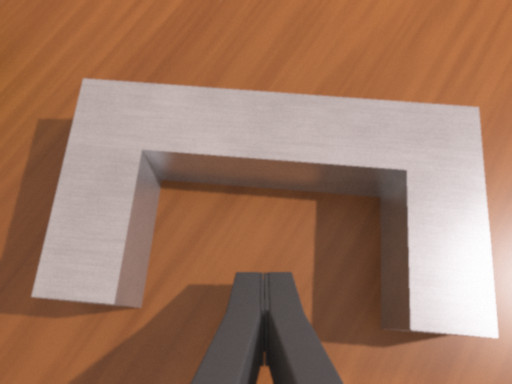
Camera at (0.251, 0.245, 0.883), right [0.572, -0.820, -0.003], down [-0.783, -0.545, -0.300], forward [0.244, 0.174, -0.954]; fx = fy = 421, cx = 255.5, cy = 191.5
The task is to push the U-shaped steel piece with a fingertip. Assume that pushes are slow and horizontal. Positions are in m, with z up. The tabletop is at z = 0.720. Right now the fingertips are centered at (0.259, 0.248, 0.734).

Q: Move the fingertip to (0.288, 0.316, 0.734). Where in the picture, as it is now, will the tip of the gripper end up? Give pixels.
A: (162, 131)

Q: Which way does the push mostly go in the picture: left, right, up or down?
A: up

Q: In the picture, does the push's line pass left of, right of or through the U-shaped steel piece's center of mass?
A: Left of it

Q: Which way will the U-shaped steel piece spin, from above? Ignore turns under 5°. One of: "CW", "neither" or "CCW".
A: CW

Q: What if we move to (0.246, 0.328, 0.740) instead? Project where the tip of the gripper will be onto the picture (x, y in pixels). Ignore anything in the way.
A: (57, 196)
